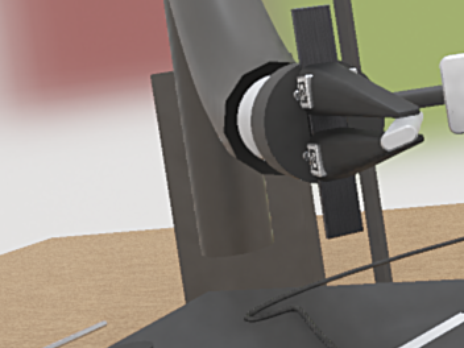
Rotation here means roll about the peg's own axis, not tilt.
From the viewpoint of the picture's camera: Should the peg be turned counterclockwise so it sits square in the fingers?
No
